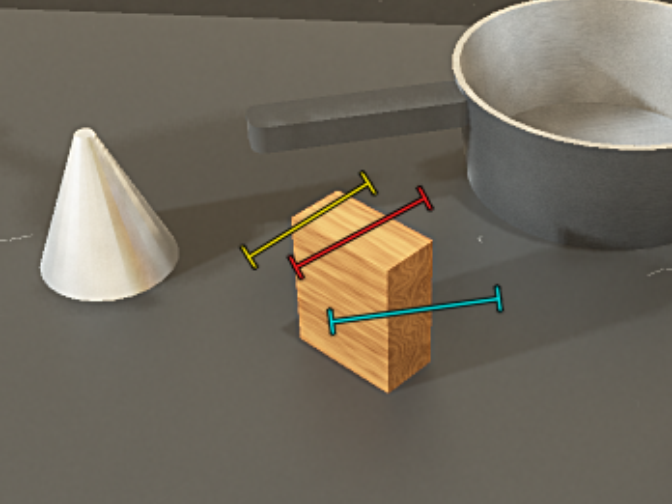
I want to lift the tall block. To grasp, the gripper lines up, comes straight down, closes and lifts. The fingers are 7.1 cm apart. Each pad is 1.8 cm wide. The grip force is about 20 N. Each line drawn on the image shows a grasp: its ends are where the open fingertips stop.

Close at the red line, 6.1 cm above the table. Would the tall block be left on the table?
No.
